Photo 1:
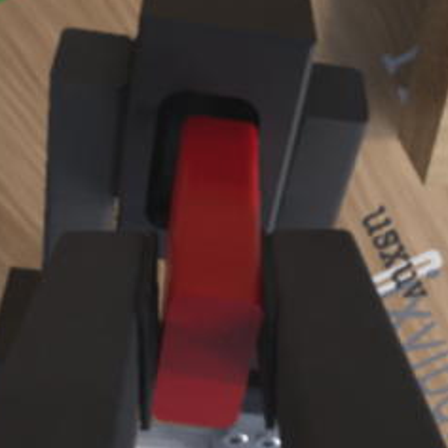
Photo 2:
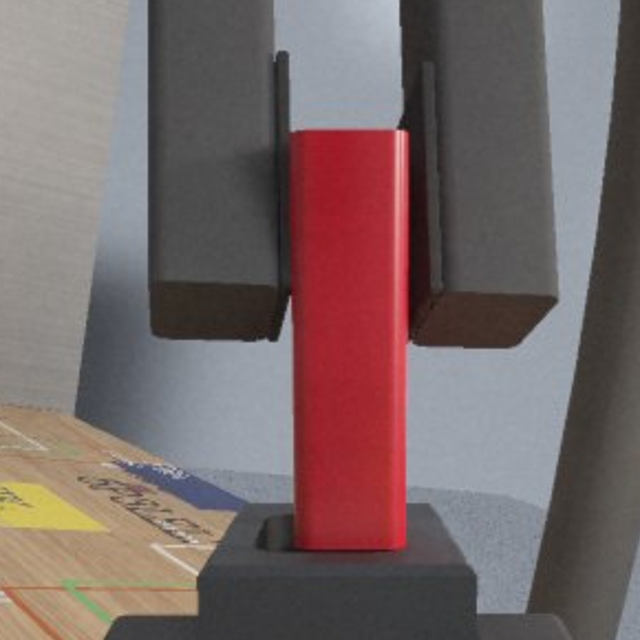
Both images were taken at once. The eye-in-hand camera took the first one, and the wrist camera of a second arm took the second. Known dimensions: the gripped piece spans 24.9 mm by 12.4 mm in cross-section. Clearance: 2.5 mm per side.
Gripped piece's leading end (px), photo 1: (211, 178)
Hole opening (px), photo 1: (200, 167)
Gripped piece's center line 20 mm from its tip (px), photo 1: (208, 252)
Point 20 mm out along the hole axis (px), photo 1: (196, 240)
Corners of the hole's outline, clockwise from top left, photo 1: (160, 86), (265, 101), (236, 239), (141, 227)
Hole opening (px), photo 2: (330, 531)
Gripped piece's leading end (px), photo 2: (349, 532)
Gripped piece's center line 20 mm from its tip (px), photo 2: (348, 364)
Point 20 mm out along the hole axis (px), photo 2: (330, 365)
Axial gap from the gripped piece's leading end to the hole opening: 0 mm
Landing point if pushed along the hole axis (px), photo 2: (349, 533)
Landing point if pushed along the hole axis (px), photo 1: (211, 178)

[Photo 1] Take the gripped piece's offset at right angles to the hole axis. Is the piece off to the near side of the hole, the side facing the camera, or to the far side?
far

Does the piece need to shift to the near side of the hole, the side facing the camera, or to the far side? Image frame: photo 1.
near

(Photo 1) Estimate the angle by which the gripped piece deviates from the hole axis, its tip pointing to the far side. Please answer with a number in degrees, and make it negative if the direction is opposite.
0.1

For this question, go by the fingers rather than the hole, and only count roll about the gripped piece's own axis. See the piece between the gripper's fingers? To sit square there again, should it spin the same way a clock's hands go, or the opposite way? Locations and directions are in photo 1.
It should spin the opposite way to a clock's hands, by 8.5°.

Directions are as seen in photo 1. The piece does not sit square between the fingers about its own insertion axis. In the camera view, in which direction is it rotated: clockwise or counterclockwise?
Clockwise

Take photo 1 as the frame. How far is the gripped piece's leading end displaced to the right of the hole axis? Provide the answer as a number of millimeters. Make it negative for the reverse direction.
2
